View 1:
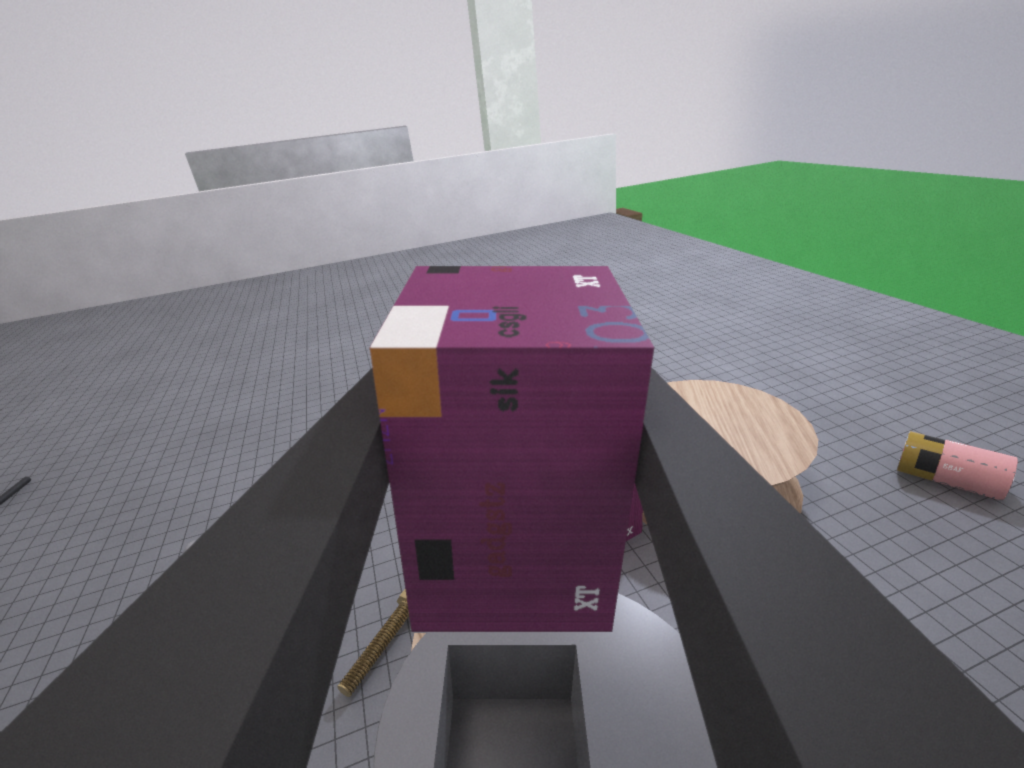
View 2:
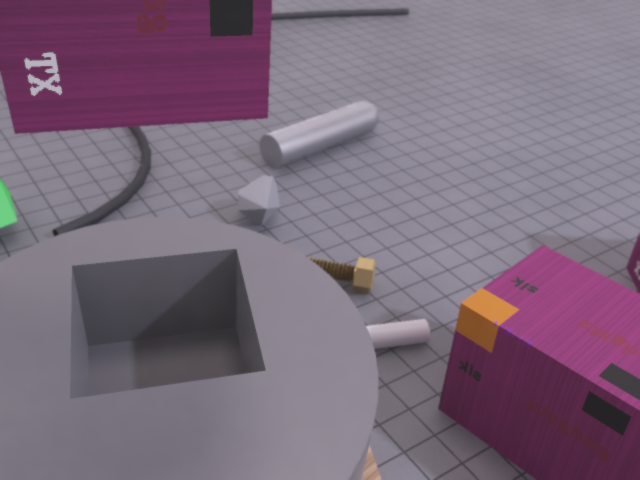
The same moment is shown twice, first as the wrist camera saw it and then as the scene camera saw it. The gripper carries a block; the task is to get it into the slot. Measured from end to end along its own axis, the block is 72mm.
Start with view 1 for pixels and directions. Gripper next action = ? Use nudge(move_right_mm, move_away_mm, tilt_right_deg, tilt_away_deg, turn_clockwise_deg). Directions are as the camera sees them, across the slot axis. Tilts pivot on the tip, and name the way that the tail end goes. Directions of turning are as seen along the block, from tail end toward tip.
nudge(0.0, 0.1, 0, 0, 0)

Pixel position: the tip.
[511, 554]

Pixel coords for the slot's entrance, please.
[512, 711]

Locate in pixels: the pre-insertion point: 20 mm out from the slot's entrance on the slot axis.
[512, 676]

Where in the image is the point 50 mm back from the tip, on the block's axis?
[511, 394]

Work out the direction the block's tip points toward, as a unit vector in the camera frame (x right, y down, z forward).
[0.00, 0.87, 0.49]

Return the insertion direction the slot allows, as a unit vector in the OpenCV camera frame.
[0.00, 0.87, 0.49]

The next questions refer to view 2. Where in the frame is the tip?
[139, 68]

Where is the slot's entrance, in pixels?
[163, 315]

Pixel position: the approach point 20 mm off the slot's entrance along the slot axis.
[158, 262]

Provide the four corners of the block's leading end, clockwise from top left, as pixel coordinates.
[28, 24], [231, 18], [267, 118], [14, 134]

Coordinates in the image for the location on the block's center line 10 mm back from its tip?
[134, 22]

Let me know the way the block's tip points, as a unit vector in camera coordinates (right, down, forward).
[-0.08, 0.76, 0.65]

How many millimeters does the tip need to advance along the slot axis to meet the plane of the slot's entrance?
76 mm

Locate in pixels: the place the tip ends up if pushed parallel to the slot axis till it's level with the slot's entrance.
[162, 315]

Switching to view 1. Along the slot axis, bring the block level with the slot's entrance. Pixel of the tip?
[512, 711]
